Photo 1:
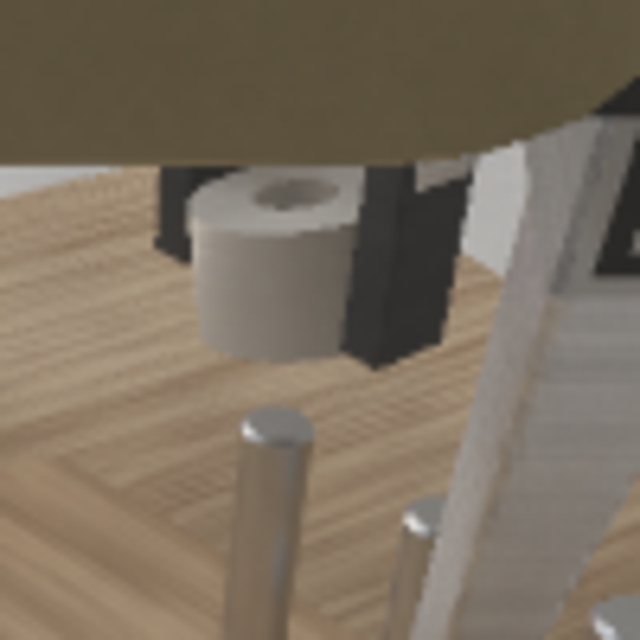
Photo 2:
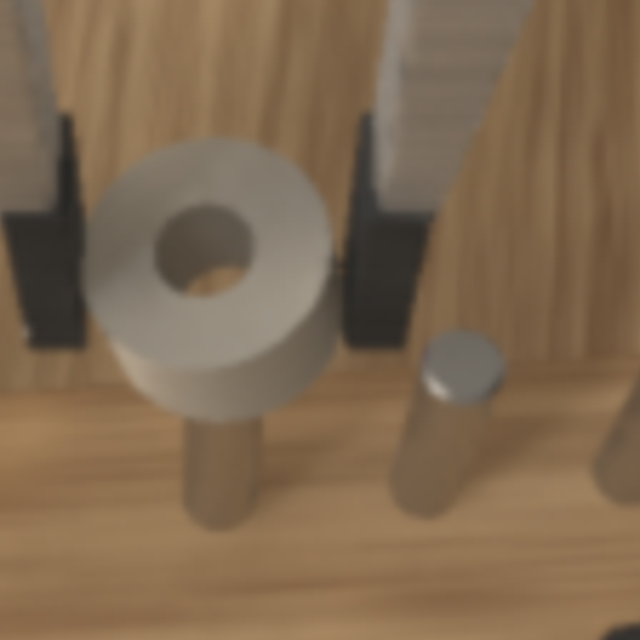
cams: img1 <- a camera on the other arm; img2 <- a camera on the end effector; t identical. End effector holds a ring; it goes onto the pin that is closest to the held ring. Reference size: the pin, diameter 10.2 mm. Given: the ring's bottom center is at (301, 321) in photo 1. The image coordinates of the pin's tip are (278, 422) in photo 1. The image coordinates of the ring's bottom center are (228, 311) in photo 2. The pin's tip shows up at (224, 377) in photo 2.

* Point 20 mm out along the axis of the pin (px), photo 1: (295, 282)
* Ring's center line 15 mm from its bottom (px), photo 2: (205, 254)
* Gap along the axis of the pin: 14.1 mm
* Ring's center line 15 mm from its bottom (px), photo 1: (295, 203)
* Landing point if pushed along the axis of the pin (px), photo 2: (225, 362)

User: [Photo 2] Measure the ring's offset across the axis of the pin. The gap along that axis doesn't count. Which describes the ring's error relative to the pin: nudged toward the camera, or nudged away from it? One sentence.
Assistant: It's nudged away from the camera.

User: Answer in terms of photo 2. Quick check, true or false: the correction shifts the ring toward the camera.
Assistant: True
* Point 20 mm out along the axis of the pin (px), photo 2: (228, 302)
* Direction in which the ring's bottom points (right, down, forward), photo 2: [0.16, 0.39, 0.91]
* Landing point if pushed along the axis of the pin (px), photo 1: (289, 418)
